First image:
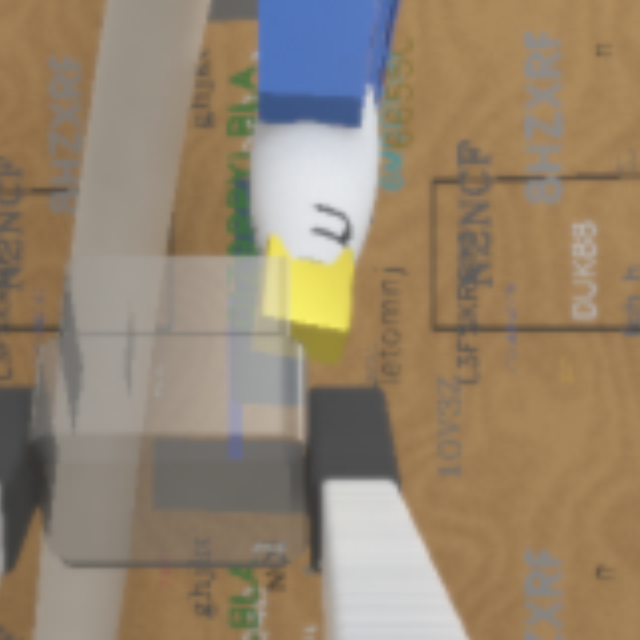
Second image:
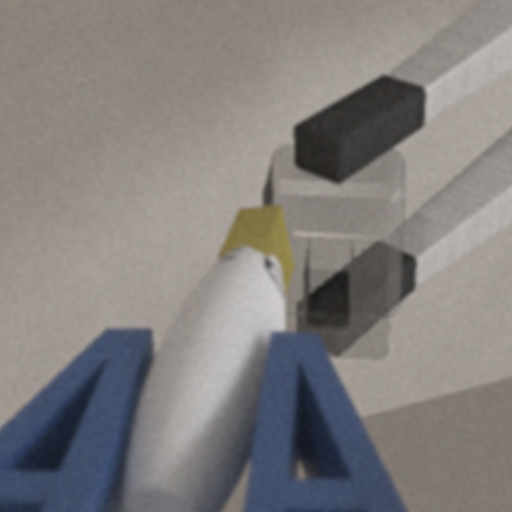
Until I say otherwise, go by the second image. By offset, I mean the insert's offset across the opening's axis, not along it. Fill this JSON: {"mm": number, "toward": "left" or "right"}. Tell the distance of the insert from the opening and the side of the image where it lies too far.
{"mm": 9, "toward": "left"}
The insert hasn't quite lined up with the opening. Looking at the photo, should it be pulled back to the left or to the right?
It should be pulled back to the right.
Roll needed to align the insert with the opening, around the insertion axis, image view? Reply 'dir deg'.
cw 11
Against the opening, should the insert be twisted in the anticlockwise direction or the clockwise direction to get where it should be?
clockwise
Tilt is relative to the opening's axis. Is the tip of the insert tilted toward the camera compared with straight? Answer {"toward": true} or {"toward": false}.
{"toward": false}
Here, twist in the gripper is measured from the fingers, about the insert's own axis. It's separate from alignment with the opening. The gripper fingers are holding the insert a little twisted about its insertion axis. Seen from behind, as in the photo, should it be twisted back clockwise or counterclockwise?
Clockwise
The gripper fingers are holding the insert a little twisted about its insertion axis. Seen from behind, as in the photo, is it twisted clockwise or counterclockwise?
Counterclockwise
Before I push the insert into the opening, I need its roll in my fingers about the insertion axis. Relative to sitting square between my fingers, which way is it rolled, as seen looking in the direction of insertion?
Counterclockwise
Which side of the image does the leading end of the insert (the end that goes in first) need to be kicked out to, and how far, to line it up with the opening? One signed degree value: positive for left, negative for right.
3°
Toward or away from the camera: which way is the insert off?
Toward the camera
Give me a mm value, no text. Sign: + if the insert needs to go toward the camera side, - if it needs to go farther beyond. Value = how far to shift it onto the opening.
-11
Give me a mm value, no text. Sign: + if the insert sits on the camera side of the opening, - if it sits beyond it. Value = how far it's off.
11
